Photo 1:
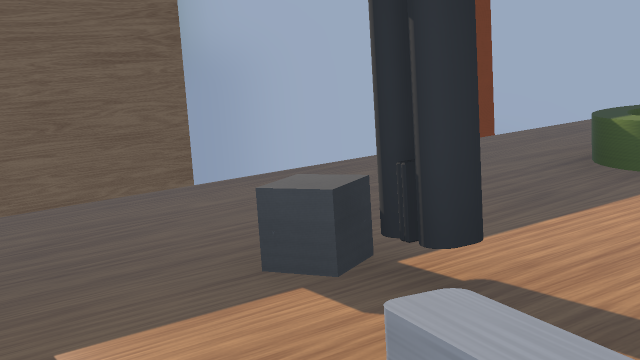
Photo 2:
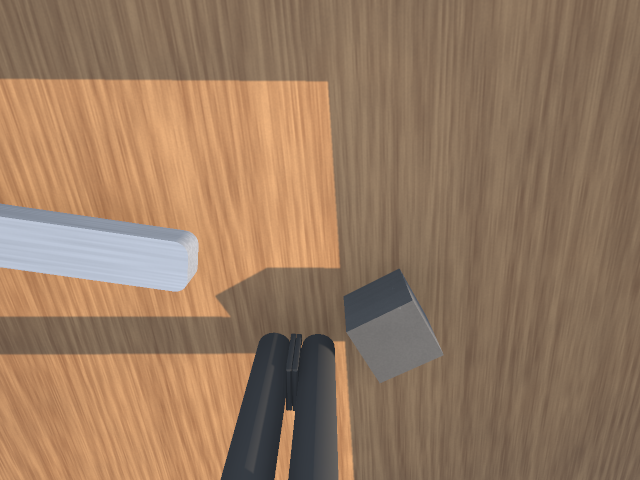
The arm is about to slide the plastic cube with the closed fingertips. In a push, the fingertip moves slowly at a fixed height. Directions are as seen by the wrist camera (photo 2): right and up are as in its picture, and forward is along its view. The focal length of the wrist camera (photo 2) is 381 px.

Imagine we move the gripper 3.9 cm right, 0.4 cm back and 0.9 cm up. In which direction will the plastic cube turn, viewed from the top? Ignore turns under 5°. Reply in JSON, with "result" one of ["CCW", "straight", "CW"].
{"result": "CCW"}
